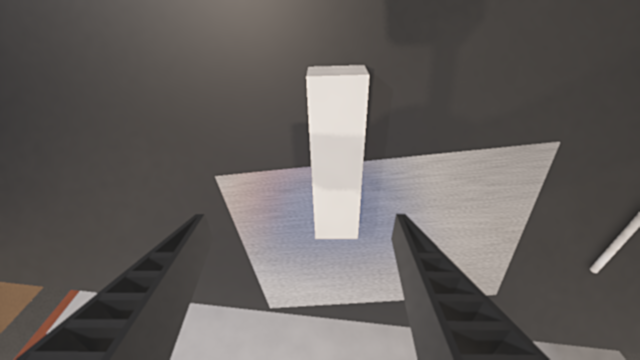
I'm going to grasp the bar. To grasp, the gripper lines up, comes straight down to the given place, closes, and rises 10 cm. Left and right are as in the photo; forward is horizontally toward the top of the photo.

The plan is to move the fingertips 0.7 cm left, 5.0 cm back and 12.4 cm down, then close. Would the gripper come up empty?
Yes

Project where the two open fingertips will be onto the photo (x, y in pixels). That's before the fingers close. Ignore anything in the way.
(260, 167) and (347, 167)

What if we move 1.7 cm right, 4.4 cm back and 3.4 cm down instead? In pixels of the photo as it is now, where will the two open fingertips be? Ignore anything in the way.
(272, 238) and (398, 238)

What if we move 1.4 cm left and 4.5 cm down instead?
(212, 167) and (351, 167)

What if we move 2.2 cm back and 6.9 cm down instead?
(251, 175) and (367, 174)

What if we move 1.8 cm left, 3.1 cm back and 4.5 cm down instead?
(217, 210) and (342, 209)

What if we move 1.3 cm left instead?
(179, 226) and (362, 226)

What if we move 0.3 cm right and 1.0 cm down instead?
(224, 211) and (396, 211)

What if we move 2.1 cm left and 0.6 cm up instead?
(151, 236) and (343, 236)
